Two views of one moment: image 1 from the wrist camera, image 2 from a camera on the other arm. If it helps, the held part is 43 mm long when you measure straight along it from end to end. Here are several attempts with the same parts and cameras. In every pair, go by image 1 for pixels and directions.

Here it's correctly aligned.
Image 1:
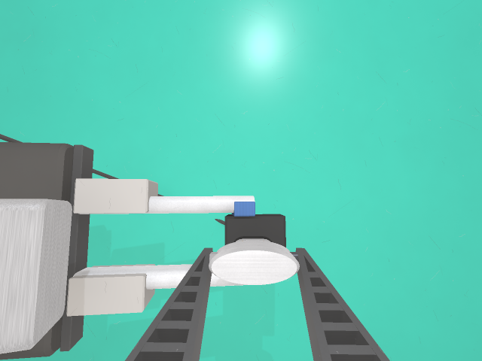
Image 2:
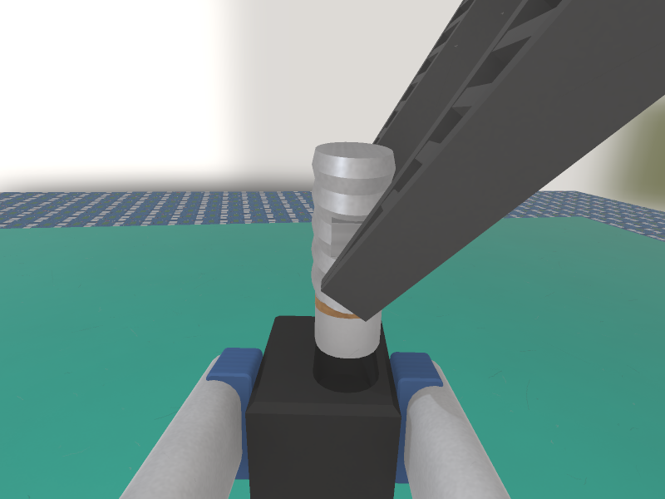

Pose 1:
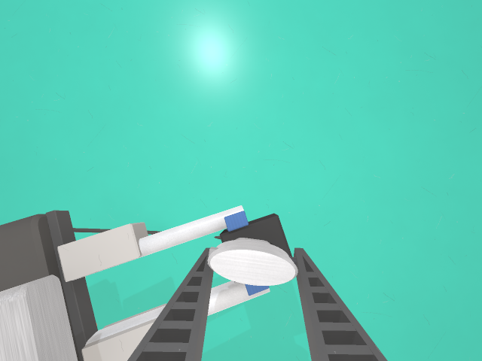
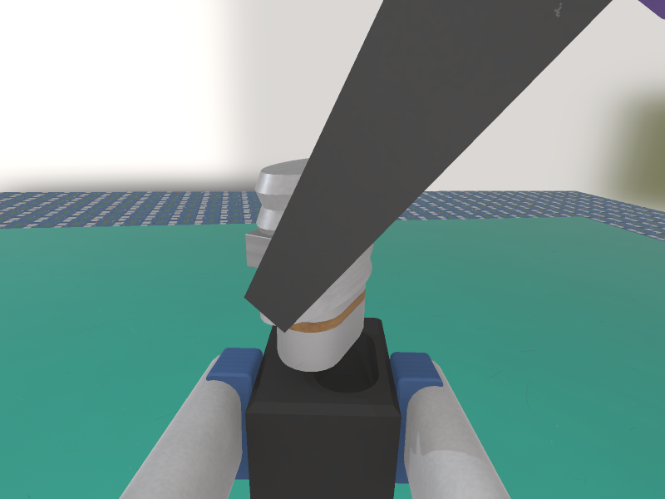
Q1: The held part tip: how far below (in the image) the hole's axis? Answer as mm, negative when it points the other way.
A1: -5.0
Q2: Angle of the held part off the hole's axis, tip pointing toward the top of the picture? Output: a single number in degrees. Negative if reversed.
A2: 0
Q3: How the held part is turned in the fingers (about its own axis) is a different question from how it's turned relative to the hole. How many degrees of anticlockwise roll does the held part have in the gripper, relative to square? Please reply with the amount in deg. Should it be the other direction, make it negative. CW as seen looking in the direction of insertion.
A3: -7
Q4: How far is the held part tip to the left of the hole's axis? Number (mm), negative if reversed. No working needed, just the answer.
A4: 3.0
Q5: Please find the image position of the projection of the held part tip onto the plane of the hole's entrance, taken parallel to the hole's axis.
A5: (251, 248)
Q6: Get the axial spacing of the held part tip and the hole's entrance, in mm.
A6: 5.0
